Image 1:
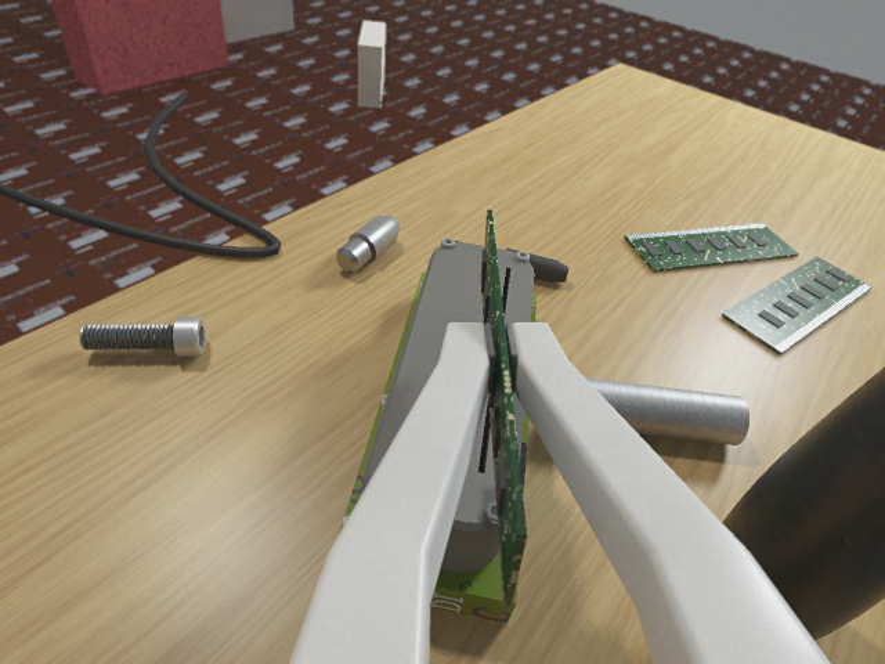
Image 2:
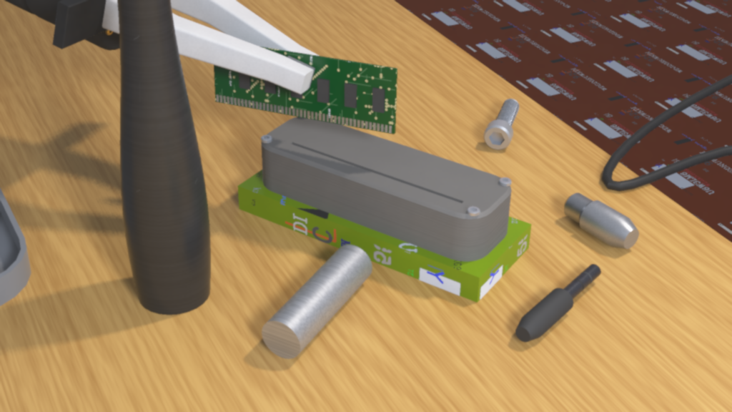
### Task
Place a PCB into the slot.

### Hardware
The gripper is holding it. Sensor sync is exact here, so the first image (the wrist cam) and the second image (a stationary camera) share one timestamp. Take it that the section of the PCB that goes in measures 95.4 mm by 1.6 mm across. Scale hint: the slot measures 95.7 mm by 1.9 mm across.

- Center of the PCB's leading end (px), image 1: [493, 415]
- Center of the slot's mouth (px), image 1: [497, 351]
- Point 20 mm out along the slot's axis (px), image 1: [508, 306]
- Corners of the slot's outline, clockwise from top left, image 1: [505, 270], [510, 271], [485, 467], [478, 465]
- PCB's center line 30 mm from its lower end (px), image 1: [501, 335]
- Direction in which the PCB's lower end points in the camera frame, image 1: [0.00, 0.70, 0.71]
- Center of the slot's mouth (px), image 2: [373, 171]
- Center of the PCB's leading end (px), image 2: [302, 117]
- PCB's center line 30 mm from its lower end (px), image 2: [301, 56]
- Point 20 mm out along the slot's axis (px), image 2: [373, 133]
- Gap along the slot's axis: 16.2 mm
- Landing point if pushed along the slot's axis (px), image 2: [303, 146]
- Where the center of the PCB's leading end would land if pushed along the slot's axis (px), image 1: [483, 451]
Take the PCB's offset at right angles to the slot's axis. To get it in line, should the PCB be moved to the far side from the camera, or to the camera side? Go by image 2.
To the camera side, 23.3 mm.
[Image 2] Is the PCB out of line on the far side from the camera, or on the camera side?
On the far side from the camera, 23.3 mm.
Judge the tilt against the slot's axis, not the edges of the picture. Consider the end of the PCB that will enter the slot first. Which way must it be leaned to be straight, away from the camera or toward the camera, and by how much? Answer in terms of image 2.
Away from the camera, 6°
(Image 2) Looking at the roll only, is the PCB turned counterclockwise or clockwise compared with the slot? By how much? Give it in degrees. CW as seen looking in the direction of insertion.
Counterclockwise, 9 degrees
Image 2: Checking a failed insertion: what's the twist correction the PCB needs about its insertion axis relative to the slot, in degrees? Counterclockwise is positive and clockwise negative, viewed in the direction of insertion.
-9°
